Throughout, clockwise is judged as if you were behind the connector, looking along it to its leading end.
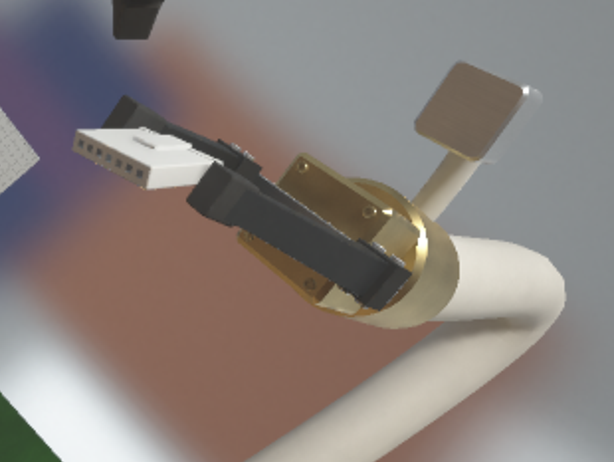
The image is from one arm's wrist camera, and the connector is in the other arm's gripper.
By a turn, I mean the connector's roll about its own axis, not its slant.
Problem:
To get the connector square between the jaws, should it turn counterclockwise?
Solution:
Yes
